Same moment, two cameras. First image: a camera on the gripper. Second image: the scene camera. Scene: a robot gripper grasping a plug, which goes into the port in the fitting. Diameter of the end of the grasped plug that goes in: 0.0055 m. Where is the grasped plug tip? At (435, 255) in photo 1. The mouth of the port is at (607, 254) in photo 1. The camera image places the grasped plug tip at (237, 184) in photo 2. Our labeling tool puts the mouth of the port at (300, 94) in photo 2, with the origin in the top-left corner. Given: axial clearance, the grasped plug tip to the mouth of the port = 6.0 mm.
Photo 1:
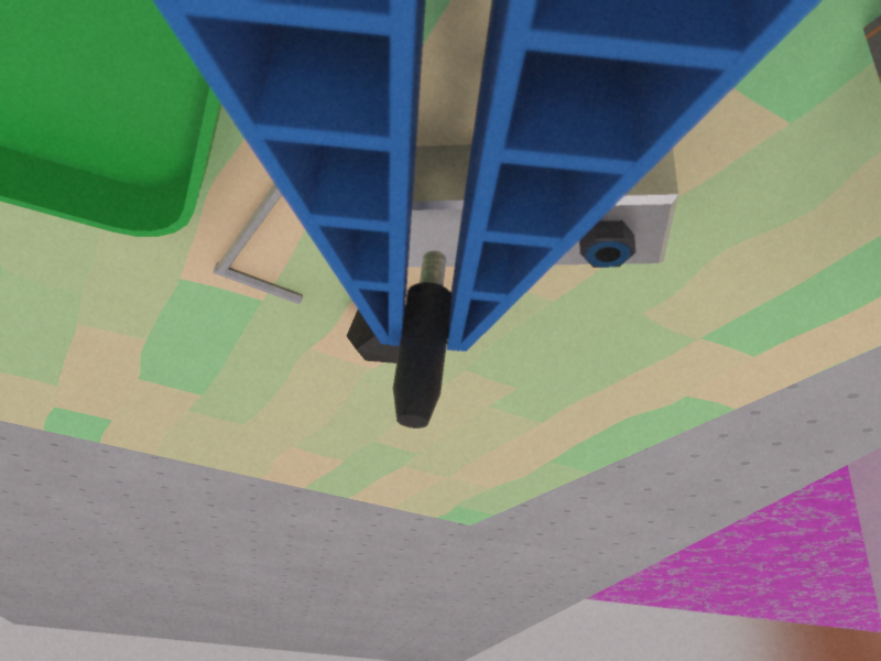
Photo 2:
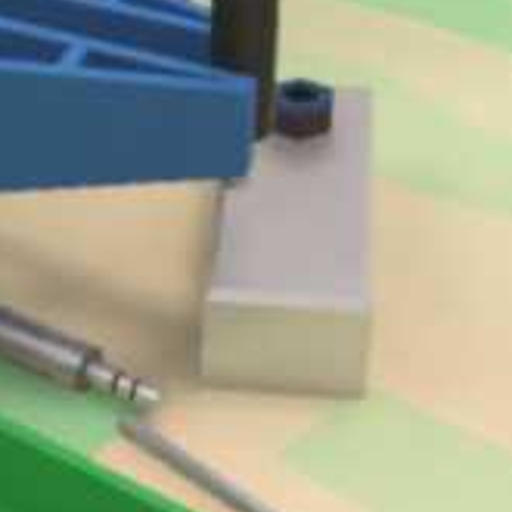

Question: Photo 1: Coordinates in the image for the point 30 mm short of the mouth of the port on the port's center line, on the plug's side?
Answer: (614, 365)

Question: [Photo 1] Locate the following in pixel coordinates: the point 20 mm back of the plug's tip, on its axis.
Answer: (425, 329)

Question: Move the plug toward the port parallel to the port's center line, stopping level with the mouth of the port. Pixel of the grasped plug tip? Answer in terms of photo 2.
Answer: (236, 216)

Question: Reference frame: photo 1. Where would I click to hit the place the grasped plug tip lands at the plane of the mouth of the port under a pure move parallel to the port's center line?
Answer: (437, 234)

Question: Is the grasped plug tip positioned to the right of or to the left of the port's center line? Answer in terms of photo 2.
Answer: Left

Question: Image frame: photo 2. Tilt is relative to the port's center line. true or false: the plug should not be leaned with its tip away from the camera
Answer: true

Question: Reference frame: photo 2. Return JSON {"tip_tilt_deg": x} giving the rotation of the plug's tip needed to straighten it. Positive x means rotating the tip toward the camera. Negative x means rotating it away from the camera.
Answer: {"tip_tilt_deg": 2.4}

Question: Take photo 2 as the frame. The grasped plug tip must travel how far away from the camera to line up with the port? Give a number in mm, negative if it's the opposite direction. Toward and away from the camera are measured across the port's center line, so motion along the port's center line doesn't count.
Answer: 40

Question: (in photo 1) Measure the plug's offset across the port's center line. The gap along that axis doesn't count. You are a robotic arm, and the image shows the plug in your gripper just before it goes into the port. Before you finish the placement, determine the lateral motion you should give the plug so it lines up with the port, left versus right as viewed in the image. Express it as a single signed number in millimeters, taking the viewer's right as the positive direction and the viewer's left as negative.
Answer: +40 mm

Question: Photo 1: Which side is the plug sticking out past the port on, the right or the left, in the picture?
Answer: left
